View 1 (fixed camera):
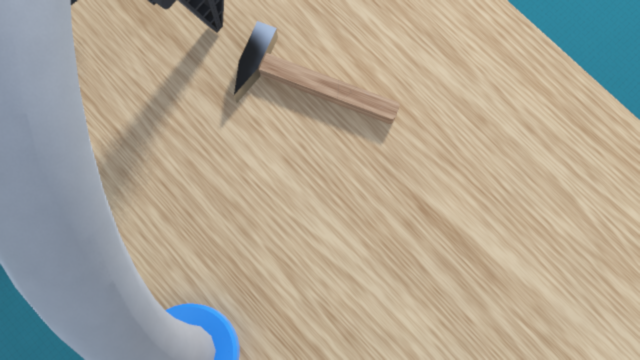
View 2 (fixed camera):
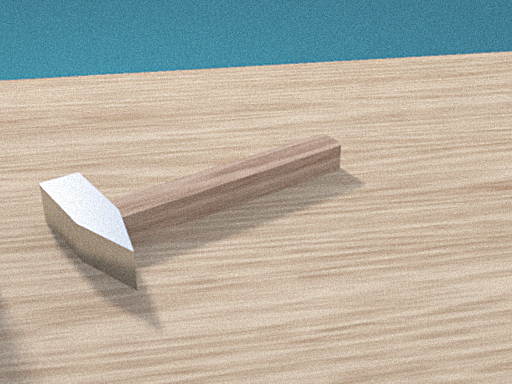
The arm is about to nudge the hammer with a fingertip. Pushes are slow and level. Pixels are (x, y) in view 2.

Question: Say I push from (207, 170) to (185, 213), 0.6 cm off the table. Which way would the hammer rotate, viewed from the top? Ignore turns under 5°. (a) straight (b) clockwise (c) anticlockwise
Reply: b
